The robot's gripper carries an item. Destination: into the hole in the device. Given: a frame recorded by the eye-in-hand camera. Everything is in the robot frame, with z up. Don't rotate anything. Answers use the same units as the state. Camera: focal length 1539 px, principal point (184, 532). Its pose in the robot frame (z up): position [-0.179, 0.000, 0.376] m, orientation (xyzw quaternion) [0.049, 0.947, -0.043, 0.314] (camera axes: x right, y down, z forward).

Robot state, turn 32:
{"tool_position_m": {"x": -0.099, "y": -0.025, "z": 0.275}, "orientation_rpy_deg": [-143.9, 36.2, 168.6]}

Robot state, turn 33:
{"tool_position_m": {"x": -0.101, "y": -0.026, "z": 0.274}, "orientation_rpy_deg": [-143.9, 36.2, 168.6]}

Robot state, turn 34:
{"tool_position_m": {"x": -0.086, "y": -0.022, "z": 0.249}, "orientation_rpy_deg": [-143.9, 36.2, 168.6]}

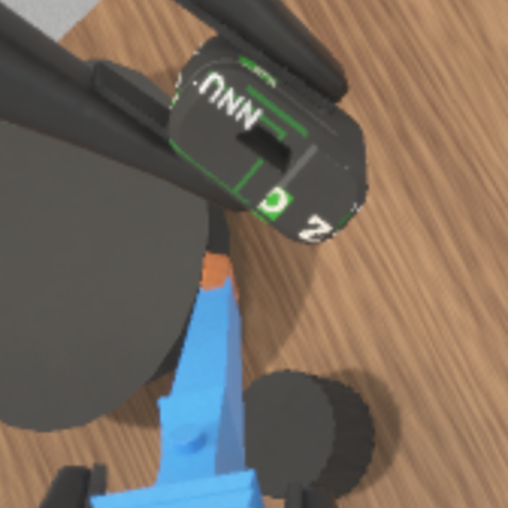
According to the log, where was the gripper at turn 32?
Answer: {"x": -0.099, "y": -0.025, "z": 0.275}
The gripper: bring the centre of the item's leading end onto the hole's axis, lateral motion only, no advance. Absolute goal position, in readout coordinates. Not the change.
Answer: {"x": -0.096, "y": -0.031, "z": 0.253}
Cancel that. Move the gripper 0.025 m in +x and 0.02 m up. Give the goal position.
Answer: {"x": -0.061, "y": -0.022, "z": 0.269}
